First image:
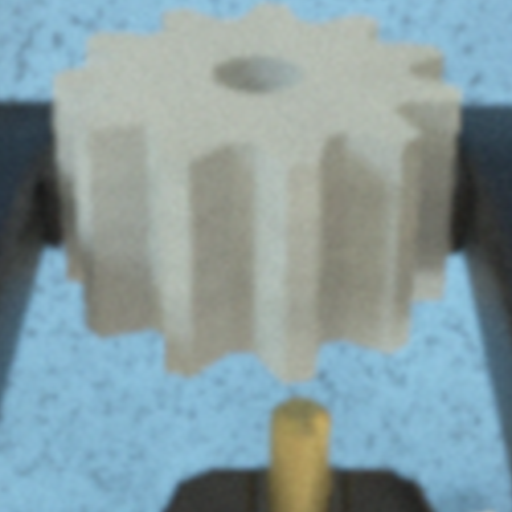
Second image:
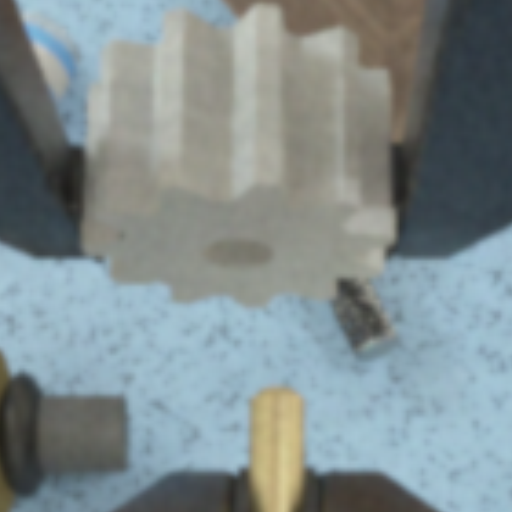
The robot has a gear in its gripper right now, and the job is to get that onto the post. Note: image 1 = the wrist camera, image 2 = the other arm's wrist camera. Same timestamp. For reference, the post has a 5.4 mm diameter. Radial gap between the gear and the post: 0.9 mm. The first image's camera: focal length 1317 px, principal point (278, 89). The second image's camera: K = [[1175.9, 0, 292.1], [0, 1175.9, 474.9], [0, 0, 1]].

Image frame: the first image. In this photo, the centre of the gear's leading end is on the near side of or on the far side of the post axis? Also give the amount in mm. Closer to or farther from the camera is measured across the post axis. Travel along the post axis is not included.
0 mm

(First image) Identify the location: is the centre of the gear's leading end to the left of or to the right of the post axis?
left

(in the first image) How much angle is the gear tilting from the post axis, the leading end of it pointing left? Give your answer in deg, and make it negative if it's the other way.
0
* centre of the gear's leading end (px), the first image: (256, 268)
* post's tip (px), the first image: (300, 408)
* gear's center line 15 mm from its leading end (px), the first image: (257, 106)
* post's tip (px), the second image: (277, 391)
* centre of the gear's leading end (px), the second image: (239, 254)
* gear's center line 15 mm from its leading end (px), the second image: (240, 118)
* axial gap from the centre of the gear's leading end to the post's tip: 14 mm
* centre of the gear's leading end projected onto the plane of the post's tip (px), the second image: (237, 391)
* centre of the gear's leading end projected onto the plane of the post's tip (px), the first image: (255, 408)
